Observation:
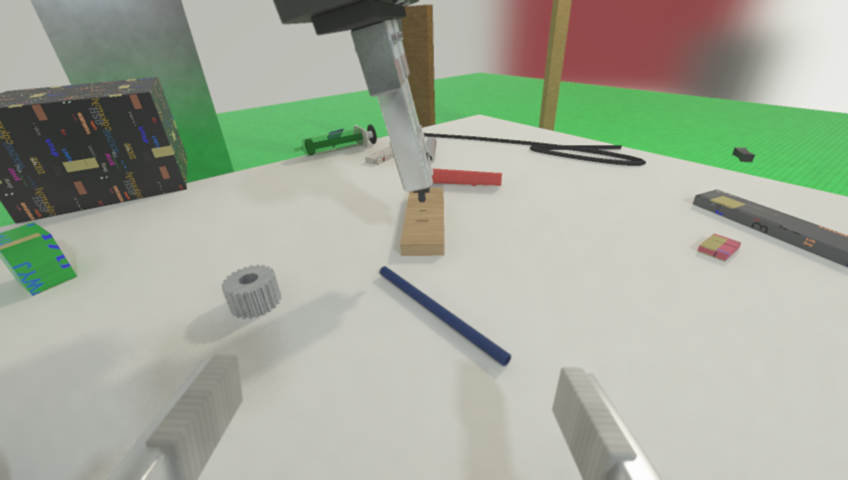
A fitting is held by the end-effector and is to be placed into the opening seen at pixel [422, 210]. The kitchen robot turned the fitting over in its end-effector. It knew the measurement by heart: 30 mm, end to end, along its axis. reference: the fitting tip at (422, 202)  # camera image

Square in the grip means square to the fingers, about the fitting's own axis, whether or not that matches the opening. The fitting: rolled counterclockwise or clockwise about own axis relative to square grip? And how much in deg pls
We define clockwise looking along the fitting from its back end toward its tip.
Hard to tell from this view: somewhere between 48° clockwise and 12° counterclockwise. A closer look or another angle would help.

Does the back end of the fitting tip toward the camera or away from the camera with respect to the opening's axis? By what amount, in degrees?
Hard to tell from this view: probably between 17° toward and 25° away. A closer look or another angle would help.

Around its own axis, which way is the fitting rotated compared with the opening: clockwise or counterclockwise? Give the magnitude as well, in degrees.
Hard to tell from this view: somewhere between 14° clockwise and 46° counterclockwise. I'd look again from closer, or from another side.

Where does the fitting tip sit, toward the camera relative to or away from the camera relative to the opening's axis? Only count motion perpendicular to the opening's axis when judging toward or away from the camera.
toward

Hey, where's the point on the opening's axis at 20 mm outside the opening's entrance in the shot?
(421, 186)

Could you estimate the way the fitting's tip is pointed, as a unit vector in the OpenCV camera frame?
[0.04, 0.86, 0.50]

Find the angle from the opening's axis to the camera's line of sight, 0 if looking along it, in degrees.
63°

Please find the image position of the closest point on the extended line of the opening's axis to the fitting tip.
(421, 175)

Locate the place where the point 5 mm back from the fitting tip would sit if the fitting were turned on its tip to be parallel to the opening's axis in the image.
(421, 194)

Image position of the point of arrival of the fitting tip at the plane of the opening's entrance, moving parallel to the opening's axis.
(423, 241)
